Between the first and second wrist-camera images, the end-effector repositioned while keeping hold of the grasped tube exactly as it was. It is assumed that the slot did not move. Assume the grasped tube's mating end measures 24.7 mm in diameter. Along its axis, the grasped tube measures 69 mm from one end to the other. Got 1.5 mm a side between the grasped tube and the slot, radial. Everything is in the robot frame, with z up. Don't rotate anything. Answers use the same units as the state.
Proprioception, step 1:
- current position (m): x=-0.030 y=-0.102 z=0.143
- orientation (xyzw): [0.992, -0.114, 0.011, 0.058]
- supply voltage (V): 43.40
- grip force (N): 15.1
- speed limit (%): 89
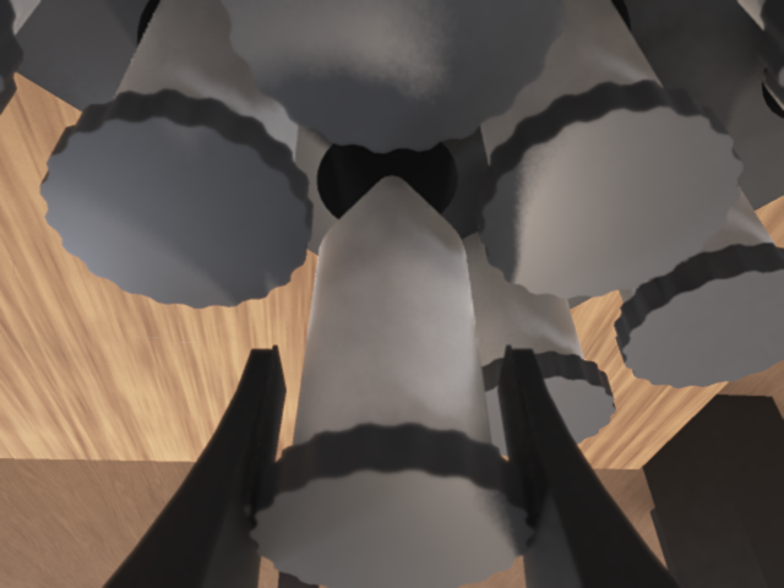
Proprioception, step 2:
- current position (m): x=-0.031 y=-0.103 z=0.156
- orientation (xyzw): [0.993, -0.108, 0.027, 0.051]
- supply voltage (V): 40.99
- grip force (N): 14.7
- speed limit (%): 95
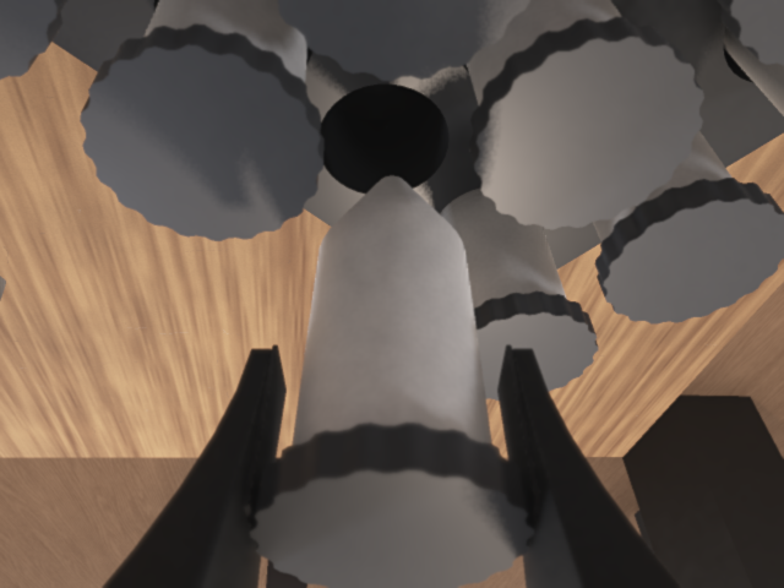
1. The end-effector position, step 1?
x=-0.030 y=-0.102 z=0.143
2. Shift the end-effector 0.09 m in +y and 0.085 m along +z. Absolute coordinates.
x=-0.031 y=-0.013 z=0.241
